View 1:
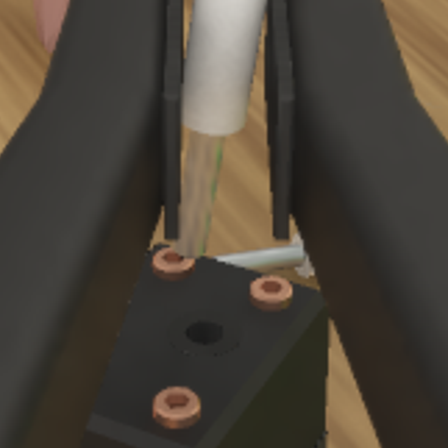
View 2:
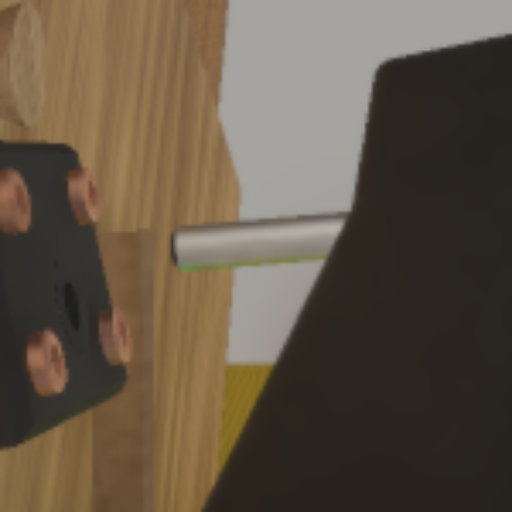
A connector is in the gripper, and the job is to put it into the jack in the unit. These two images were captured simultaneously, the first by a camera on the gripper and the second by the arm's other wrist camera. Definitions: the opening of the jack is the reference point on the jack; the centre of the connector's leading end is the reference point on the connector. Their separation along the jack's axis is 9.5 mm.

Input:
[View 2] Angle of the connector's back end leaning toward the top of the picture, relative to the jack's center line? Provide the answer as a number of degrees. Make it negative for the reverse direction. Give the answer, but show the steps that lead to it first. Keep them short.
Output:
Tip at [173, 249]
10 mm back along its center line: [287, 239]
If it were straight, that would be at [284, 224]
The difference has a component of 15.7 px toward the bottom of the picture
At about 11.53 px/mm, that's 15.7 / 11.53 = 1.4 mm
Its back end leans asin(1.4 / 10) = 8° that way, so its tip points toward the top of the picture
Answer: -8

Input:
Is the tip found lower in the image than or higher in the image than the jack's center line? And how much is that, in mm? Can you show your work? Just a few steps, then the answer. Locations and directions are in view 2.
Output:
Tip at [173, 249], jack at [71, 305]
Gap along the axis ≈ 9.5 mm
Pushed straight in, it lands at [67, 273]
Its miss has a component of 31.6 px toward the top of the picture
Scale that way ≈ 11.52 px/mm
Offset = 31.6 / 11.52 = 2.7 mm
Answer: 2.7 mm higher

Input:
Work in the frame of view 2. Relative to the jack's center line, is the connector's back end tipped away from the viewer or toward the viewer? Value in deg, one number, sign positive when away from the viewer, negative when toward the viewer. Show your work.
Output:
If it were straight, the connector would be seen about 78° from end-on
It's seen about 80° from end-on
Its back end leans 80 - 78 = 2° away from the viewer, so its tip points toward the viewer
Answer: 2
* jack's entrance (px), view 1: [204, 333]
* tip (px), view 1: [188, 251]
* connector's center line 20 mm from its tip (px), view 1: [213, 100]
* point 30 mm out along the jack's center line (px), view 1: [207, 100]
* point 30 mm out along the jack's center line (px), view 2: [408, 228]
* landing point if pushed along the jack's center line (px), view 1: [187, 321]

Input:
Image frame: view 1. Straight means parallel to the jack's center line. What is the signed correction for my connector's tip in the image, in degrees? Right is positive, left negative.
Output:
8°

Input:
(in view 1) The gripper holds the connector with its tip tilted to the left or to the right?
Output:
The tip is tilted to the left.
